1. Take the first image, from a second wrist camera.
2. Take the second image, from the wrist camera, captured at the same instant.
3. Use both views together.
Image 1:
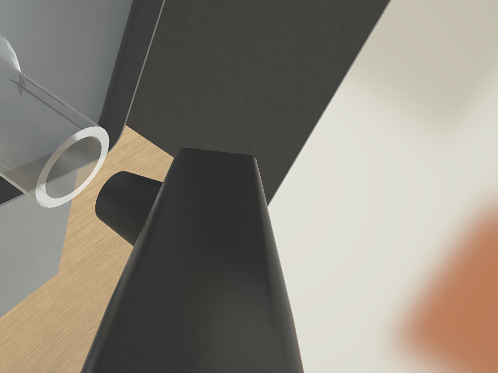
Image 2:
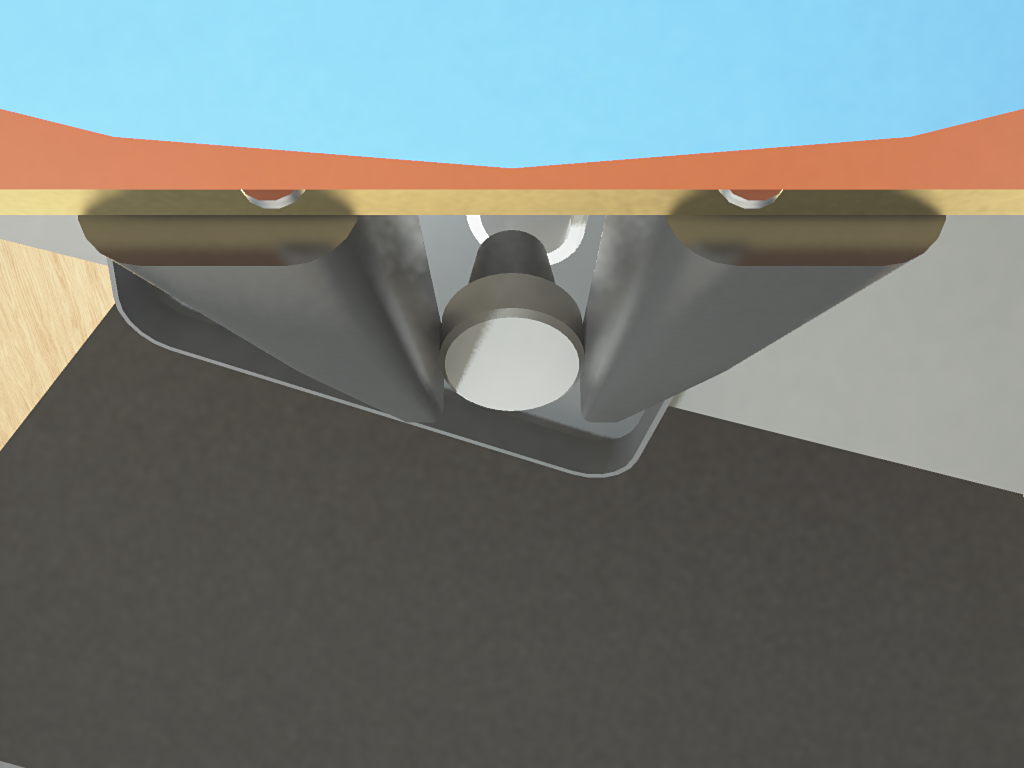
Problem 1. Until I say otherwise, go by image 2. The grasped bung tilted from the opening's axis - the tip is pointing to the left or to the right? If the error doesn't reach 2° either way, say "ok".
Left

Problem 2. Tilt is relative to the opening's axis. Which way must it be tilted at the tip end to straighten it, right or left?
right

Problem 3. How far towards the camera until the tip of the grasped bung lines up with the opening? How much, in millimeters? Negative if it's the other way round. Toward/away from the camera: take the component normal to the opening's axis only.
0
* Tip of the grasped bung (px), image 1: [114, 195]
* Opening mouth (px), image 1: [75, 167]
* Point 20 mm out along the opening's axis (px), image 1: [141, 215]
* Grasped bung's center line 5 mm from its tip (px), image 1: [131, 204]
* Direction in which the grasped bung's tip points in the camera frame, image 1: [-0.87, -0.41, 0.27]
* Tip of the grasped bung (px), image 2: [511, 258]
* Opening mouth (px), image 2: [525, 219]
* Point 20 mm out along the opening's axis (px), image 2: [502, 287]
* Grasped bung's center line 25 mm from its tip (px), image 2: [511, 358]
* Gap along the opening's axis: 12 mm
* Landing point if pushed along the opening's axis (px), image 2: [525, 219]
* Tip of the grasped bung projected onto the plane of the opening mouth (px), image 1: [75, 167]

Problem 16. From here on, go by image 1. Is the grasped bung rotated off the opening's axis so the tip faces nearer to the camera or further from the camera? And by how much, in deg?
Further, 10°

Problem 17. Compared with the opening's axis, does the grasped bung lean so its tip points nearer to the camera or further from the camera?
Further
